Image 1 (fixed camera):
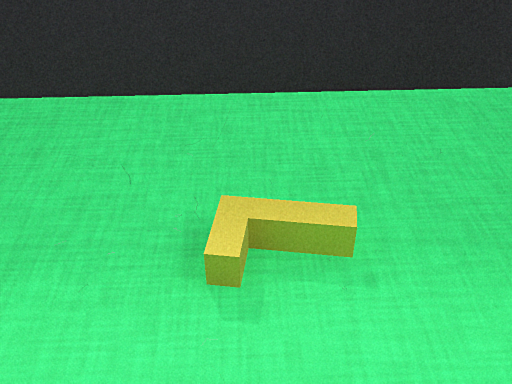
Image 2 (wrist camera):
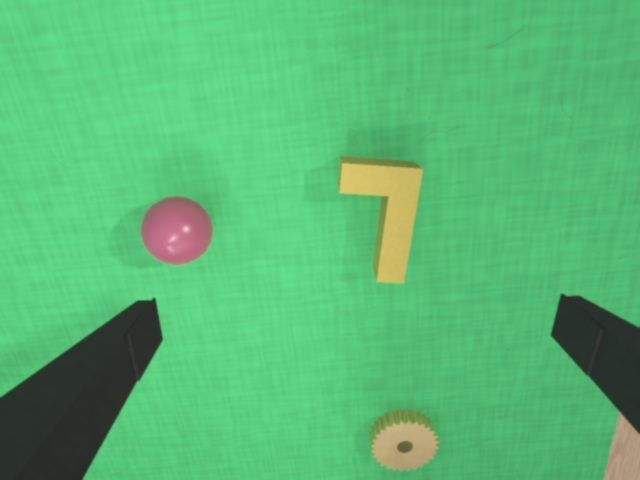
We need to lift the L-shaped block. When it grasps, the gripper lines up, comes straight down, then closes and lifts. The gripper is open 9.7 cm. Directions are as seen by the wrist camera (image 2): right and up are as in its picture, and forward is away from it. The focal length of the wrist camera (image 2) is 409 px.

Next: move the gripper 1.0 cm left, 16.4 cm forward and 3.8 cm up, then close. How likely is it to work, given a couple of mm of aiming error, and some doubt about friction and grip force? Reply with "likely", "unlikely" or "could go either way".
unlikely
